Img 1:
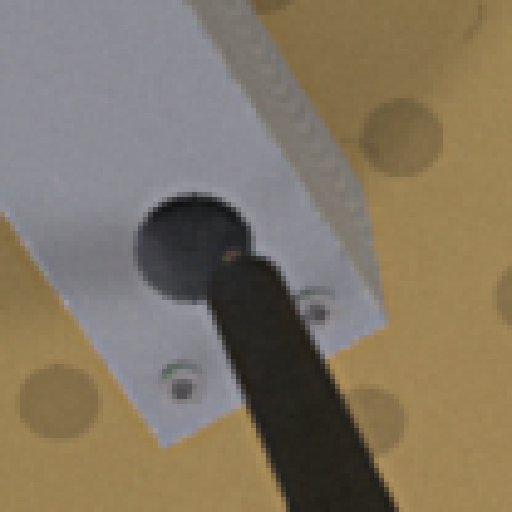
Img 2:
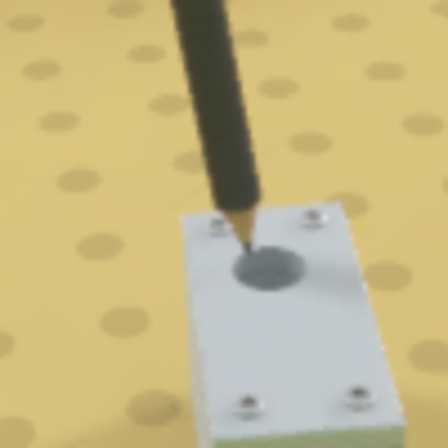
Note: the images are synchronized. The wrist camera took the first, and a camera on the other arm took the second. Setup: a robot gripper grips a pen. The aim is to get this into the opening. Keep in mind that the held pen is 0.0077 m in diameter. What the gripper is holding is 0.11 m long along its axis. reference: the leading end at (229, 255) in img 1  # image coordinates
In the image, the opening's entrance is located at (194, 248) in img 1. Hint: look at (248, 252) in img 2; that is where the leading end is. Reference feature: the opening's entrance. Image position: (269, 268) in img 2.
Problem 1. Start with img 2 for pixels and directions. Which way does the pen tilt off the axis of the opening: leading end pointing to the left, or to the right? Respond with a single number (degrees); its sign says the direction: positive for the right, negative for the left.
9
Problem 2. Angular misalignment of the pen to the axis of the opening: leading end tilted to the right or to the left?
Right
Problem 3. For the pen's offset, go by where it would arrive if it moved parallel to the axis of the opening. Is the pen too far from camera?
Yes
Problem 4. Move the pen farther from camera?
No
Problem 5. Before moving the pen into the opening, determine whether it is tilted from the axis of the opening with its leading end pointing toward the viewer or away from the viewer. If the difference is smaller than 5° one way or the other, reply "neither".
neither
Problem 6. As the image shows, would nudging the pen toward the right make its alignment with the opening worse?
No
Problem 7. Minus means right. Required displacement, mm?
-3.2 mm
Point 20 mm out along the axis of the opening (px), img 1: (191, 332)
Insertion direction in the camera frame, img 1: [-0.12, -0.28, 0.95]
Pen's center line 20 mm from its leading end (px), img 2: (225, 141)
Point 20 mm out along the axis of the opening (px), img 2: (267, 159)
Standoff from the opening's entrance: 2.2 mm
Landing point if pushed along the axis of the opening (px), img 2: (248, 264)
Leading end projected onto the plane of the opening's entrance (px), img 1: (229, 247)
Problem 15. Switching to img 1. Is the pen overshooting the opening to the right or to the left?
right
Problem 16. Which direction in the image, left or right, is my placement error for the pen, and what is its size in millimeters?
Right, 3.5 mm
